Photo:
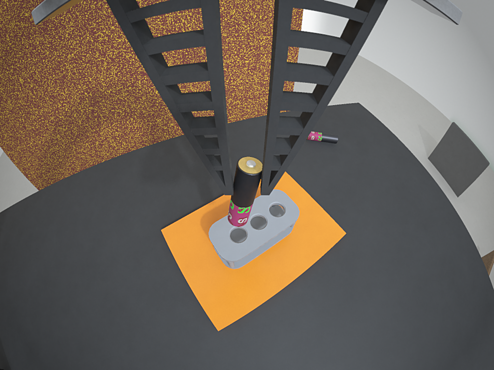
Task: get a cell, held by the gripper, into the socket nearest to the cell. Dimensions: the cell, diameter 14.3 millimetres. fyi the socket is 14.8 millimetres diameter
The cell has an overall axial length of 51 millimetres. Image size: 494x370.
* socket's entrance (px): [238, 234]
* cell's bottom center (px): [237, 218]
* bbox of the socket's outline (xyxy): [229, 226, 246, 242]
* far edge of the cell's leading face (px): [236, 210]
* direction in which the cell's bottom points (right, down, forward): [-0.17, 0.68, 0.72]
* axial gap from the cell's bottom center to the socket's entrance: 37.2 mm
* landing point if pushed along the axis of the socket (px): [239, 237]
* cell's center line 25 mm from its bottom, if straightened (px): [235, 199]
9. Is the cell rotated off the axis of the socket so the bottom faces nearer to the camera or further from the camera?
nearer
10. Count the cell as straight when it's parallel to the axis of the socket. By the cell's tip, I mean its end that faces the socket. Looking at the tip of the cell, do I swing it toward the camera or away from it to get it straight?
Away
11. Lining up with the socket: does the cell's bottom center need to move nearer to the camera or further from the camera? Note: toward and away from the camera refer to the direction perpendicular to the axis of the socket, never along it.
further
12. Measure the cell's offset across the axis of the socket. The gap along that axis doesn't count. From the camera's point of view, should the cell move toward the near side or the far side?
Toward the far side.
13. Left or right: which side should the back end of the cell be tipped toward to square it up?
Left
